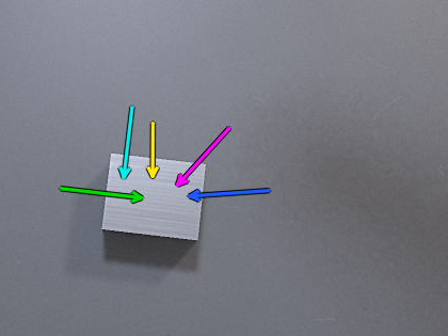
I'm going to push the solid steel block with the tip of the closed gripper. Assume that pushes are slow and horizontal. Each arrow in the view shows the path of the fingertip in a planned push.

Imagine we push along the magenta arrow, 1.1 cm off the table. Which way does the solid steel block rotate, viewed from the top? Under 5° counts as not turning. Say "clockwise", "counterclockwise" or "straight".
clockwise
